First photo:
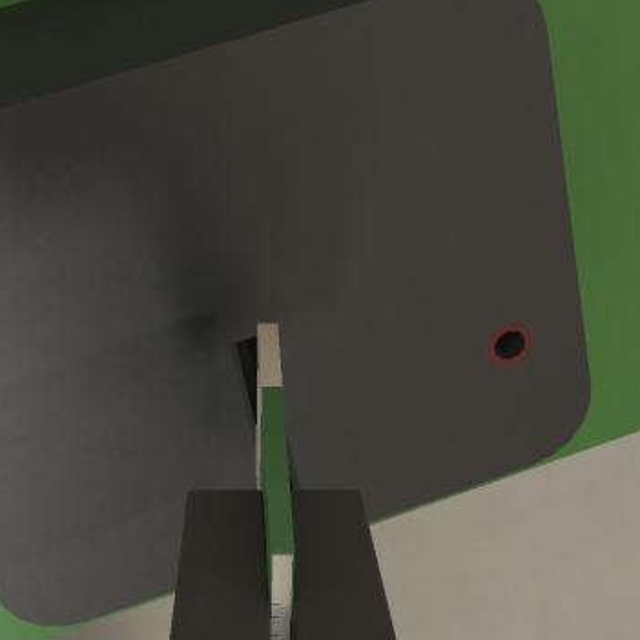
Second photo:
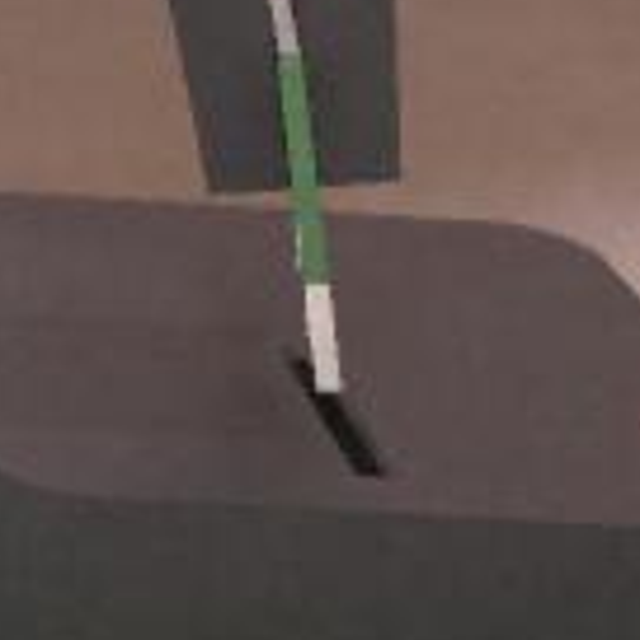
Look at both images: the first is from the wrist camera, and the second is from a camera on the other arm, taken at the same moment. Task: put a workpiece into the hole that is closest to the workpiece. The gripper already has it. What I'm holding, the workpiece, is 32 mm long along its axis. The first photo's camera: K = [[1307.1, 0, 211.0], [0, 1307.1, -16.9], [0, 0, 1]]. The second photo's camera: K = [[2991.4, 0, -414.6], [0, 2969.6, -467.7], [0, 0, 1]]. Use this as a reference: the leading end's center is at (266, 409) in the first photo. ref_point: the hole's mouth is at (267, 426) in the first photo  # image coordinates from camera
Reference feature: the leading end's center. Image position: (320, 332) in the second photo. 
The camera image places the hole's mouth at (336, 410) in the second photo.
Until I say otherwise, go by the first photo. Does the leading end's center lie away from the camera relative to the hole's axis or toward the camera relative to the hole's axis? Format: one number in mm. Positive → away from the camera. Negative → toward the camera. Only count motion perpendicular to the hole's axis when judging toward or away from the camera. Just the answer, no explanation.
-6.4

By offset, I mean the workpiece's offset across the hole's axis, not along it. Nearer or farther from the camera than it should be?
nearer

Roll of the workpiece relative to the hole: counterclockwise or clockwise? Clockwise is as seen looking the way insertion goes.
clockwise

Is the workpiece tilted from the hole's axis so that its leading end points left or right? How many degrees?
right, 13 deg

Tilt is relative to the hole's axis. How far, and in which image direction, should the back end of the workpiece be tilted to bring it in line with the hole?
13° to the right
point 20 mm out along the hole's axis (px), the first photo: (318, 549)
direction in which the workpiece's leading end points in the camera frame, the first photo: [0.00, -0.39, 0.92]
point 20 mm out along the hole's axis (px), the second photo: (362, 206)
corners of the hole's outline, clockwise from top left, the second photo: (286, 351), (313, 353), (390, 474), (360, 472)
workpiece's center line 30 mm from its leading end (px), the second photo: (284, 33)
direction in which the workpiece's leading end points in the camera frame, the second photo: [0.15, 0.97, 0.17]
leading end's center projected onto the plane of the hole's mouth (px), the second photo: (314, 379)
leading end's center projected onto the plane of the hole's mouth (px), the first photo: (255, 383)
